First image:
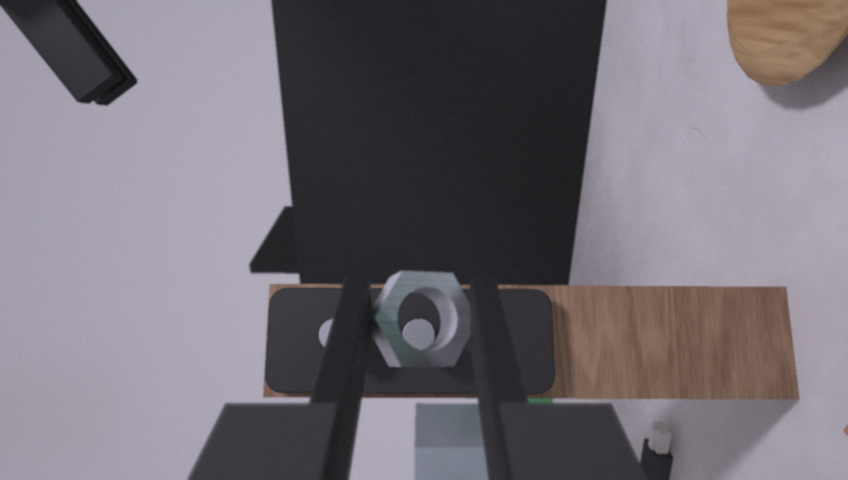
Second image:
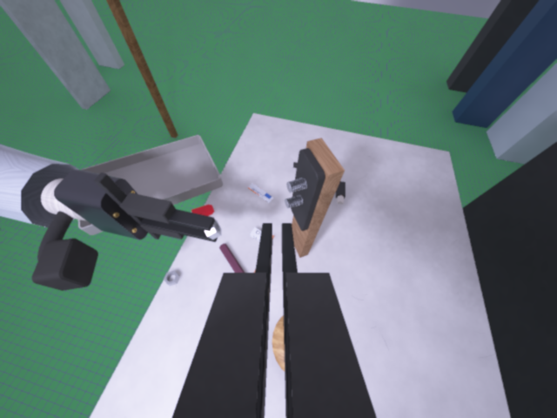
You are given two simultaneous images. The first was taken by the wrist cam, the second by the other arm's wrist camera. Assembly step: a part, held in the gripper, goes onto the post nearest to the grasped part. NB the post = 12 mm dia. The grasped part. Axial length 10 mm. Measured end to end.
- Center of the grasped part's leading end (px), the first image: (413, 321)
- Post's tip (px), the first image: (418, 334)
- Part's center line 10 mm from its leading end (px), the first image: (427, 318)
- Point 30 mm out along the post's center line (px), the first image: (418, 333)
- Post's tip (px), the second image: (286, 203)
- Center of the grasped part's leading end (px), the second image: (216, 225)
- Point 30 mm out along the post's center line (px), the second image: (261, 211)
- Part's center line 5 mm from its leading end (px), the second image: (212, 228)
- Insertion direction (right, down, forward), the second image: [0.93, -0.29, 0.22]
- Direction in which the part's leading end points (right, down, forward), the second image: [0.89, -0.45, -0.04]
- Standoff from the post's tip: 80 mm
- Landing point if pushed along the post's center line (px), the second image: (287, 204)
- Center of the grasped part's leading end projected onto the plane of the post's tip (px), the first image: (416, 331)
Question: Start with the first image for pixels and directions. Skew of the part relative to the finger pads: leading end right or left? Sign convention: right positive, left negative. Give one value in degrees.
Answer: -18
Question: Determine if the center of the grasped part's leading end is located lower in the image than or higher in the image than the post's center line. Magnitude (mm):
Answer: Higher, 1 mm
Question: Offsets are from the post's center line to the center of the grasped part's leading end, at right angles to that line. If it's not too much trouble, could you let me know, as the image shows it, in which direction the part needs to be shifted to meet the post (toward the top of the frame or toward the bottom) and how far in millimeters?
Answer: Toward the bottom of the frame, 1 mm
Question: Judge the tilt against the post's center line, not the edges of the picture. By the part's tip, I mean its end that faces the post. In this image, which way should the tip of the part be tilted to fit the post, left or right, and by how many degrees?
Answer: Right, 18 degrees
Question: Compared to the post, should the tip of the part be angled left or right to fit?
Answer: Right.
